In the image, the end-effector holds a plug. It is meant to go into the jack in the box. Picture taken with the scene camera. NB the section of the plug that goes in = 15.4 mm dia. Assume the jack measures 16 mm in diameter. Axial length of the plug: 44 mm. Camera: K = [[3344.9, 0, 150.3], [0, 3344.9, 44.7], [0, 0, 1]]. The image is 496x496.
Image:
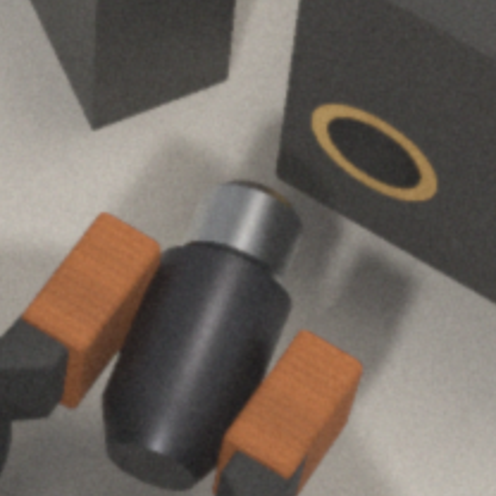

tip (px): [258, 200]
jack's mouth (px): [373, 153]
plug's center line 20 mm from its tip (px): [210, 320]
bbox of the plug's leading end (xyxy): [223, 179, 294, 221]
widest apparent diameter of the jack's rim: 110 px
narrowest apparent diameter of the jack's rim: 47 px
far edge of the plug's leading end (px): [249, 214]
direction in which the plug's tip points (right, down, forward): [0.35, -0.82, 0.46]
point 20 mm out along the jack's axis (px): [302, 258]
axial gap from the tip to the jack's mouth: 16.6 mm
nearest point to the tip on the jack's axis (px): [314, 240]
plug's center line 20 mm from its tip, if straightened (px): [183, 308]
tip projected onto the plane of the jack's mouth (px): [318, 114]

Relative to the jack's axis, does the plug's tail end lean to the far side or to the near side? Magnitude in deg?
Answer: near side, 3 degrees

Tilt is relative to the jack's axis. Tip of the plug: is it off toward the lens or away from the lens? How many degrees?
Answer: Away from the lens, 3°

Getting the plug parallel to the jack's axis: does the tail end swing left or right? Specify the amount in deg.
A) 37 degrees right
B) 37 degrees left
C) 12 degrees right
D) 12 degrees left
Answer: D

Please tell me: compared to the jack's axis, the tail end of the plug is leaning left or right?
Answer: right

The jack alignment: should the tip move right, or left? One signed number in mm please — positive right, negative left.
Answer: 9.8

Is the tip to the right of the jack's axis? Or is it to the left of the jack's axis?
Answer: left
